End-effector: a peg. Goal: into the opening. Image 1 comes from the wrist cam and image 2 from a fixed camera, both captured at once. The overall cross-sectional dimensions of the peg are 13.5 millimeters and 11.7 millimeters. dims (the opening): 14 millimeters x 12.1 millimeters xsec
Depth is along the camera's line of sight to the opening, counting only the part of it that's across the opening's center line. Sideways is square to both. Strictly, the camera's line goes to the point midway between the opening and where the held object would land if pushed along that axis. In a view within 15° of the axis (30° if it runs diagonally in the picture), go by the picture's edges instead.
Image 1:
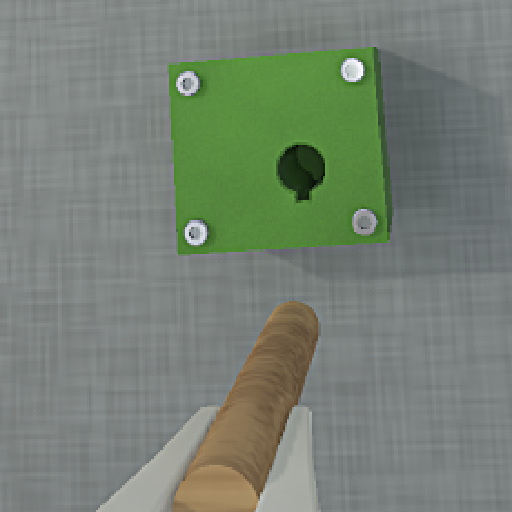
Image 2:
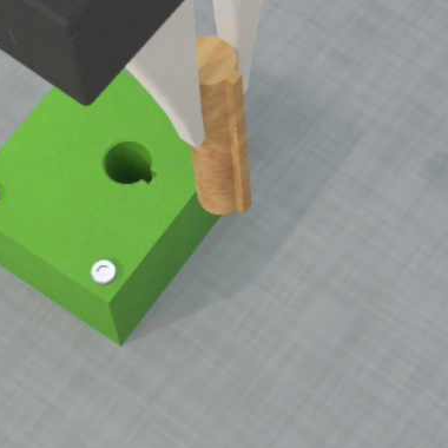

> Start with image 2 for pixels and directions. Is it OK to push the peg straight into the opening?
No. Turn the peg 2 deg anticlockwise, as seen from its tail end. Shift the peg 21.4 mm to the left and 22.2 mm further from the camera. Then guide it straight in.
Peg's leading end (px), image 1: (293, 328)
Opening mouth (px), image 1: (301, 169)
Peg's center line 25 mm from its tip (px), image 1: (271, 382)
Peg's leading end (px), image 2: (221, 192)
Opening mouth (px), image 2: (127, 161)
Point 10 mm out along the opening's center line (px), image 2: (123, 143)
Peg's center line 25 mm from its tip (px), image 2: (216, 143)
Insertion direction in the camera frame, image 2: [0.03, 0.48, 0.88]
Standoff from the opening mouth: 19.7 mm
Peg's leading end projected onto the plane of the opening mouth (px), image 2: (225, 226)
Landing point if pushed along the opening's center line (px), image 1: (307, 296)
